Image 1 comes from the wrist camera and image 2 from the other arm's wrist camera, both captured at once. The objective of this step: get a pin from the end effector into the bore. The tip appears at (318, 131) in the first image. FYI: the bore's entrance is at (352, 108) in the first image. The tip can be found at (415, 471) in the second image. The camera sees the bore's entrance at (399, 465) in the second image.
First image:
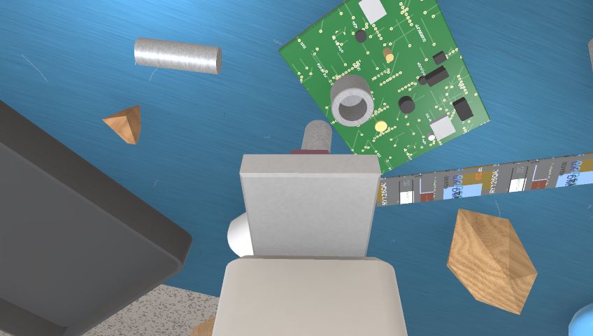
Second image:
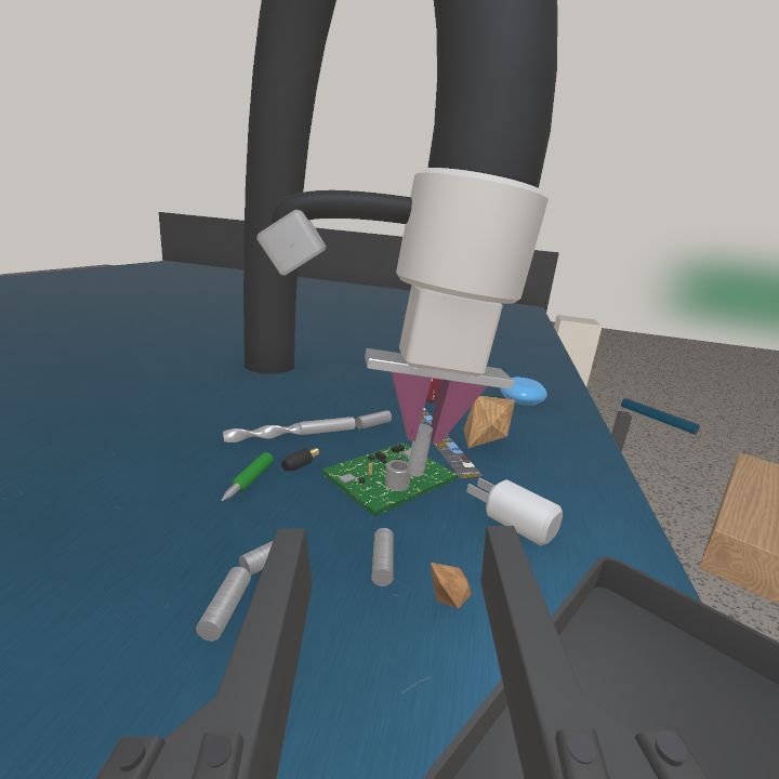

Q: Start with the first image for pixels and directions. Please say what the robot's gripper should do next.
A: Tilt the pin's tail end 5° right and 2° closer to the camera, pivoting on its tip. Shift the pin 15.0 mm right and 6.9 mm closer to the camera. Then guide it straight in.
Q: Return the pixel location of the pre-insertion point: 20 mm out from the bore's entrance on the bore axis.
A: (357, 132)
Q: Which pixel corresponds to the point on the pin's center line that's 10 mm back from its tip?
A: (316, 145)
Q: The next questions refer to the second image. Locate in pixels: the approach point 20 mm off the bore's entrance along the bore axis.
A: (401, 440)
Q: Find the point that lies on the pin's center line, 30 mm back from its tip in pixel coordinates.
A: (423, 433)
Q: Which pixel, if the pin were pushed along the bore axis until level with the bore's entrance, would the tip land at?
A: (414, 476)
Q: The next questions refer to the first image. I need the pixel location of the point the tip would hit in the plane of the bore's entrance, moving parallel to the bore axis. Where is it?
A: (318, 126)
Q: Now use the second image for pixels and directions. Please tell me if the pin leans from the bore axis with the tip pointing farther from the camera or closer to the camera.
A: farther
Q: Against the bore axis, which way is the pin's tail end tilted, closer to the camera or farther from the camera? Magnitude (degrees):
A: closer, 4°
